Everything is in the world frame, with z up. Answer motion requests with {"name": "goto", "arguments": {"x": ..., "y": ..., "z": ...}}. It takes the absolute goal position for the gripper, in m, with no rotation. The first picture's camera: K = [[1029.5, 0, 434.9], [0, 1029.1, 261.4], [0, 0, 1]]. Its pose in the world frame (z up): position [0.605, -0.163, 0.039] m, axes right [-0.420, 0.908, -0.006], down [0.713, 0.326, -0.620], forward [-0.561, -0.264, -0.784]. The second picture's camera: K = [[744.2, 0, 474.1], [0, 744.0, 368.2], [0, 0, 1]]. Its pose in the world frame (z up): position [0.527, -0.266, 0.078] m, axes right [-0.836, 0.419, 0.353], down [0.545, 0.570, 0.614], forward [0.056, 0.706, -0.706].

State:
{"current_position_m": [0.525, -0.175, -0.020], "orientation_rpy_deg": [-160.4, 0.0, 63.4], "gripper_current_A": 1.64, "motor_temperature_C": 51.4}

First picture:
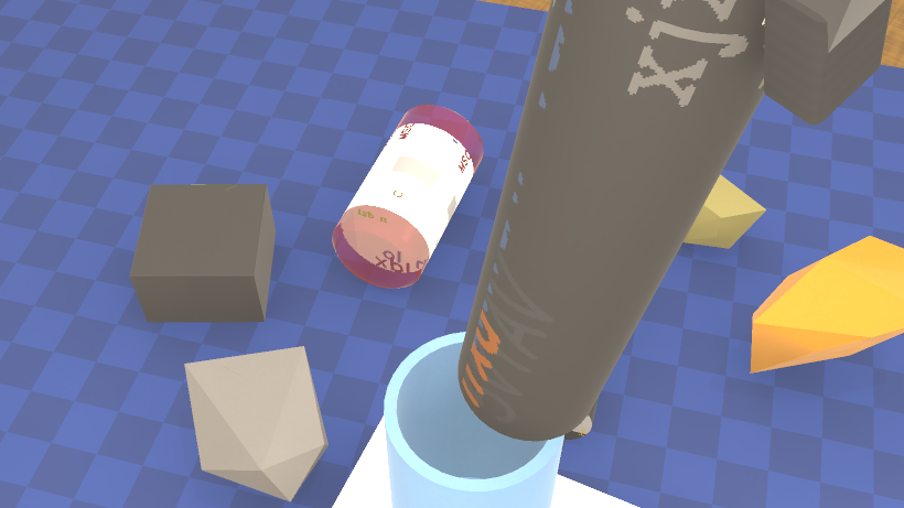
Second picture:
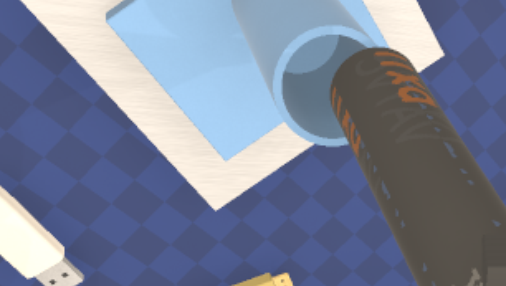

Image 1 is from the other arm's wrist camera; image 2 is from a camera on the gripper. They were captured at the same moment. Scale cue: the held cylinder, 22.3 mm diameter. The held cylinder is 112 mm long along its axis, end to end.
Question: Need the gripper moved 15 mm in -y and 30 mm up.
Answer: {"name": "goto", "arguments": {"x": 0.525, "y": -0.190, "z": 0.010}}
